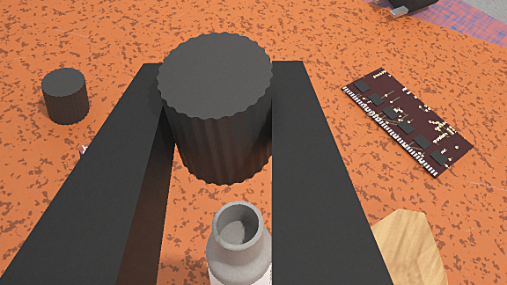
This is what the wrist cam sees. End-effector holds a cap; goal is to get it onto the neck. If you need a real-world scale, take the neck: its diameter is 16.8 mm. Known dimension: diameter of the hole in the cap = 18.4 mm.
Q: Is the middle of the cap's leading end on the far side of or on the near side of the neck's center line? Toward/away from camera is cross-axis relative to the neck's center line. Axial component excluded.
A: near side
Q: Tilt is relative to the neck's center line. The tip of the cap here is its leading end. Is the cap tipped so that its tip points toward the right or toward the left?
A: Its tip points toward the right.
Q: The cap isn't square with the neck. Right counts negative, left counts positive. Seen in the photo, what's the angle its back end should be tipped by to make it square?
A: -3°
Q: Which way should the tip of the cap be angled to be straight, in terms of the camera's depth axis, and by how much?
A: Toward the camera, 5°
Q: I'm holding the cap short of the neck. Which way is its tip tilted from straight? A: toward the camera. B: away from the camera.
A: B
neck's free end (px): [237, 223]
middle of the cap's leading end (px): [227, 141]
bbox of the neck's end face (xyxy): [211, 200, 263, 249]
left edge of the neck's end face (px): [211, 227]
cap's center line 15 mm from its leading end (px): [220, 102]
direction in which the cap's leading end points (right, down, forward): [0.01, 0.70, 0.72]
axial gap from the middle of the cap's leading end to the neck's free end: 52.3 mm
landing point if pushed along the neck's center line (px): [235, 244]
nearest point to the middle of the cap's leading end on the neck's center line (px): [230, 119]
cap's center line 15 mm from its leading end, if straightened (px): [223, 98]
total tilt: 5°
